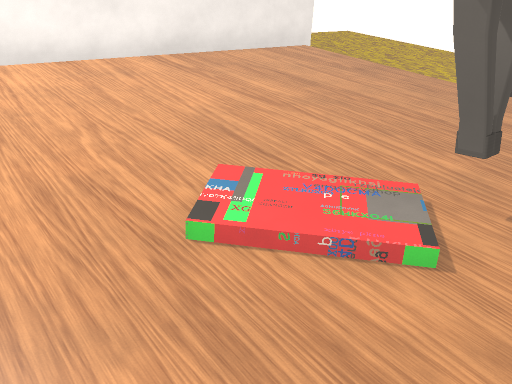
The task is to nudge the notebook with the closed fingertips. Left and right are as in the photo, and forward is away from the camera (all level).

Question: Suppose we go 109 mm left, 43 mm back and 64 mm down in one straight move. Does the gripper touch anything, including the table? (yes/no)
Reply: yes
